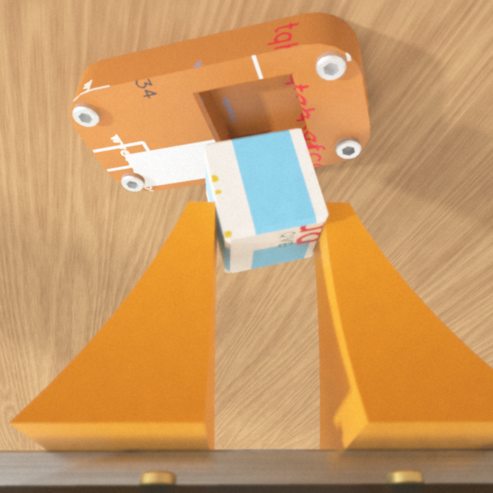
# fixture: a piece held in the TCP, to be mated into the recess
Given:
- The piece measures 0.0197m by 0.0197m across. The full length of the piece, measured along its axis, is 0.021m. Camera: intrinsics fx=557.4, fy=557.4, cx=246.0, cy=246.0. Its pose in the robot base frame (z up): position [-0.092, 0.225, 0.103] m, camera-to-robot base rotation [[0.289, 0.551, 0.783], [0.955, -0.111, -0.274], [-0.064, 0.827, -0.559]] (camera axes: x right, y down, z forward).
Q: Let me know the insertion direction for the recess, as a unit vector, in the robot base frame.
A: [0.00, 0.00, -1.00]
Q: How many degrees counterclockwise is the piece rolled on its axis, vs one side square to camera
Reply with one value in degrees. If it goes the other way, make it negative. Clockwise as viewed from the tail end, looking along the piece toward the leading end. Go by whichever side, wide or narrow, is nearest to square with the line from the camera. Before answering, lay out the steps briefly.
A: Across its leading end, its midline runs from (208, 167) to (289, 152)
Square to the camera, that would run from (209, 171) to (290, 148)
So it's rolled about 10° clockwise
Final answer: -10
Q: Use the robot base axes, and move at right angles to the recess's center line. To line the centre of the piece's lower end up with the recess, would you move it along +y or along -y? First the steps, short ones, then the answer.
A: Move right ≈ 1.0 mm, along [0.33, 0.94, 0.00]
Move to the far side ≈ -0.9 mm, along [0.94, -0.33, 0.00]
y: 1.0 × 0.94 + -0.9 × -0.33 = 1.2 mm
Final answer: +y
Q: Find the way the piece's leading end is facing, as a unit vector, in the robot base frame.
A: [-0.27, -0.22, -0.94]
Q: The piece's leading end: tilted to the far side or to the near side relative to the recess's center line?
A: Near side
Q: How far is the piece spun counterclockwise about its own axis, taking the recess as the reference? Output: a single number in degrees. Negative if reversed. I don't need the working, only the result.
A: -18
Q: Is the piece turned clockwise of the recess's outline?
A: Yes.
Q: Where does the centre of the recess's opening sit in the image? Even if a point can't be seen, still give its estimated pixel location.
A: (257, 122)
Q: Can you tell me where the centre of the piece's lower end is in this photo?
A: (249, 159)
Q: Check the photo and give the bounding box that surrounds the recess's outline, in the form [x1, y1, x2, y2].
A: [197, 76, 311, 160]
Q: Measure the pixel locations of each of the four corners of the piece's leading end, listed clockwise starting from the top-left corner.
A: (207, 143), (294, 128), (285, 173), (209, 187)
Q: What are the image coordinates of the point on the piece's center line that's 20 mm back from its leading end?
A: (272, 244)
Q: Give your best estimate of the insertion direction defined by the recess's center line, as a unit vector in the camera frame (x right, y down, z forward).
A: [0.06, -0.83, 0.56]
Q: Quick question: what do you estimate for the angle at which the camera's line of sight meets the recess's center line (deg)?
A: 43 degrees
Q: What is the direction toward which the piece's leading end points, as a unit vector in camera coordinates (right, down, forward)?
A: [-0.23, -0.90, 0.37]
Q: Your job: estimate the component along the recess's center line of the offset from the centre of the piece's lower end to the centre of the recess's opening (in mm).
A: 10.6 mm
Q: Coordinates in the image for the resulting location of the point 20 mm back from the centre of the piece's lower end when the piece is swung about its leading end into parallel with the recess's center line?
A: (243, 236)
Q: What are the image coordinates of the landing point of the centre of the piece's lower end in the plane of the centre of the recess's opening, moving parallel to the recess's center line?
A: (252, 124)
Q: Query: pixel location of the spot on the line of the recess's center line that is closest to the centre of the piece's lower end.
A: (254, 157)
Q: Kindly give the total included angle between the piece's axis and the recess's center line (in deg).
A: 20 degrees
